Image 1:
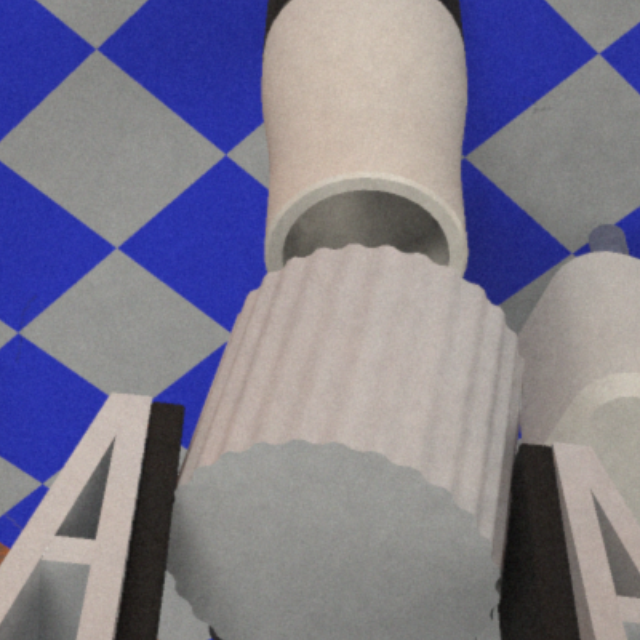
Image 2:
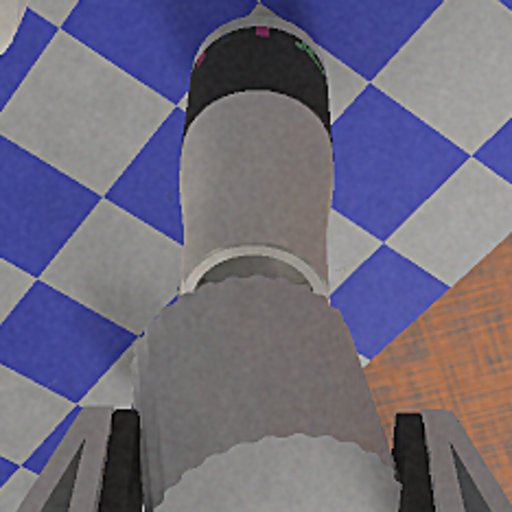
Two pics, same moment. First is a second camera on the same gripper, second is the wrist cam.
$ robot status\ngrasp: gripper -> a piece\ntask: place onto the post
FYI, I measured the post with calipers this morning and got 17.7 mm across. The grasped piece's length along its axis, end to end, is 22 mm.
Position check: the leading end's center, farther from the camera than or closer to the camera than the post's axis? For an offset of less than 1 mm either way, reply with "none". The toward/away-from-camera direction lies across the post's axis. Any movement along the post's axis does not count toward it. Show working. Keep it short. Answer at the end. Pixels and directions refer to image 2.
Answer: Image 2: leading end at (242,364), post at (253,305)
Image 1: leading end at (376,365), post at (365,258)
Let g be the gap along the axis, d the offset away from image 2's camera, and s the offset to the right in image 2
s ≈ -1.1 mm
In image 2 it looks 6.3 mm out along the axis: 0.62 g + 0.79 d + 0.01 s = 6.3
In image 1 it looks 8.7 mm out along the axis: 0.61 g - 0.78 d - 0.15 s = 8.7
Solving: g = 12.1 mm, d = -1.5 mm
Answer: Closer
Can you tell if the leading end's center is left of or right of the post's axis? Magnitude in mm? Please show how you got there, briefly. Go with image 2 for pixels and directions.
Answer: Leading end at (242,364), post at (253,305)
Gap along the axis ≈ 12.1 mm
Pushed straight on, it lands at (244,295)
Its miss has a component of 9.1 px left
Scale that way ≈ 8.65 px/mm
Offset = 9.1 / 8.65 = 1.1 mm
Answer: 1.1 mm left
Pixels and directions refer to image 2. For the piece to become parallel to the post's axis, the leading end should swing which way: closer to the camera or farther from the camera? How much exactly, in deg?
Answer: 1 deg farther
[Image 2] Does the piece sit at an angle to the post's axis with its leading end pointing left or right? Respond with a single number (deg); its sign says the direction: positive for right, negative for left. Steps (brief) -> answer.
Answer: Leading end at (242,364)
20 mm back along its center line: (273,506)
If it were straight, that would be at (237,506)
The difference has a component of 35.9 px right
At about 10.76 px/mm, that's 35.9 / 10.76 = 3.3 mm
Its rear end leans asin(3.3 / 20) = 9° that way, so its leading end points left
Answer: -9
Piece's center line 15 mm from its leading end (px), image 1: (345,493)
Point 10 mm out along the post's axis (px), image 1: (366,333)
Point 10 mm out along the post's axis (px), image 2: (252,362)
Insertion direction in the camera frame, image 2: [0.03, -0.61, 0.79]
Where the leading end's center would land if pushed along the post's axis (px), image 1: (374,273)
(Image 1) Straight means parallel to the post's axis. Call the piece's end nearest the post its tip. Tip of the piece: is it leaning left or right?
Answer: Right.
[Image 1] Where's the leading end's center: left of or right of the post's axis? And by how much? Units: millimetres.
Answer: 0.8 mm right
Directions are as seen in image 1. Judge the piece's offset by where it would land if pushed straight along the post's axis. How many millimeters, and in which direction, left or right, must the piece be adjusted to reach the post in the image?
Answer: 0.8 mm, left
